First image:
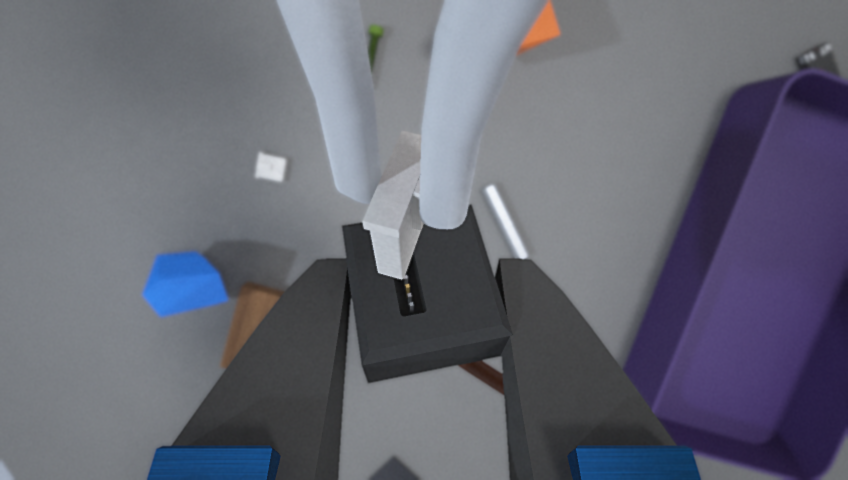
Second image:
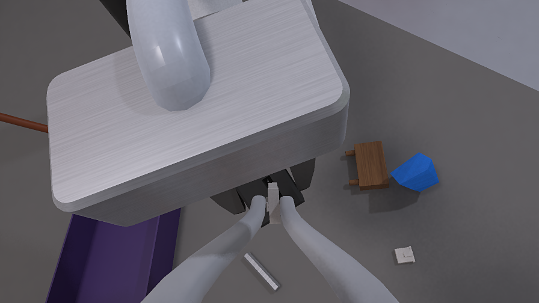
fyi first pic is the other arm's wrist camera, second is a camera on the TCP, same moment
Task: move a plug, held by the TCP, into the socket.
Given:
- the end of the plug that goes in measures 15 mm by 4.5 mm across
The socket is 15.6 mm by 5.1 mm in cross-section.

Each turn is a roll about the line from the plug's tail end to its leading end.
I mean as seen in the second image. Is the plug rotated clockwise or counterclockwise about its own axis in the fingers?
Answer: Counterclockwise
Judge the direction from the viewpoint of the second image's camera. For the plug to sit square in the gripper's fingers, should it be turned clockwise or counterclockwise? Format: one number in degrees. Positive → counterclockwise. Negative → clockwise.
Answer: -4
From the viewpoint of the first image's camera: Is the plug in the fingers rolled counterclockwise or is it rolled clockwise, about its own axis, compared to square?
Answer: Counterclockwise
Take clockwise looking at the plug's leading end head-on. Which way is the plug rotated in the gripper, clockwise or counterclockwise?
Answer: Clockwise
